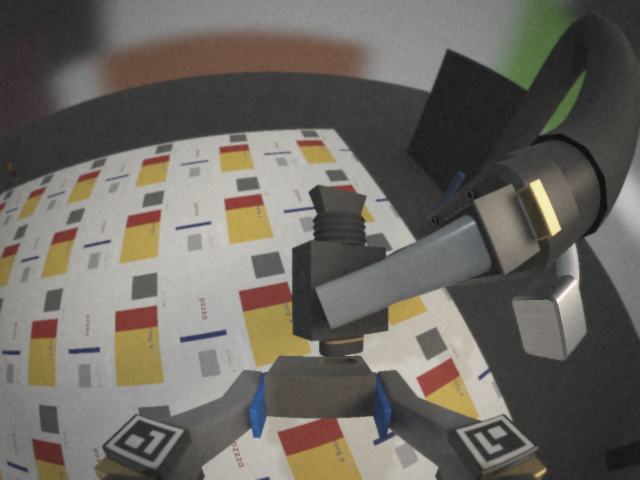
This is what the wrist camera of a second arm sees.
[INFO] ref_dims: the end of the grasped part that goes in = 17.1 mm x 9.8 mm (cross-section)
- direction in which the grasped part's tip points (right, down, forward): [0.01, 0.98, -0.21]
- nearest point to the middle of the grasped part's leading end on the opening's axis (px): (335, 346)
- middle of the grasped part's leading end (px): (341, 352)
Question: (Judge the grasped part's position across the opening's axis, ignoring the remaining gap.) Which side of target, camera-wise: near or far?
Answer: Near.
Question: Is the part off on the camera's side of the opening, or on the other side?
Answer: the camera's side
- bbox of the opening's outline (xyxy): [314, 358, 356, 364]
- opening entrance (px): (335, 361)
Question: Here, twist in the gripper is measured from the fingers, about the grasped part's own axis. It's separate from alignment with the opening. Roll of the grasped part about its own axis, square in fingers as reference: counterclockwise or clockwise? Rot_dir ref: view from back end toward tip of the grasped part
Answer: counterclockwise
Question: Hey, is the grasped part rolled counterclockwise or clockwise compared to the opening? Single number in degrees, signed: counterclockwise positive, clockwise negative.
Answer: +29
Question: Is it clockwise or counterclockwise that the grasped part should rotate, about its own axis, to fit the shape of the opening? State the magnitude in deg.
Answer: clockwise, 29°
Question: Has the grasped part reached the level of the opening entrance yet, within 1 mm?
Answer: no
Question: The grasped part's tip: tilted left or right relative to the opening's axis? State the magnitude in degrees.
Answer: right, 1°
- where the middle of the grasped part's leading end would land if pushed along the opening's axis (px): (341, 369)
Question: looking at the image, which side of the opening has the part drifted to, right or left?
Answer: right
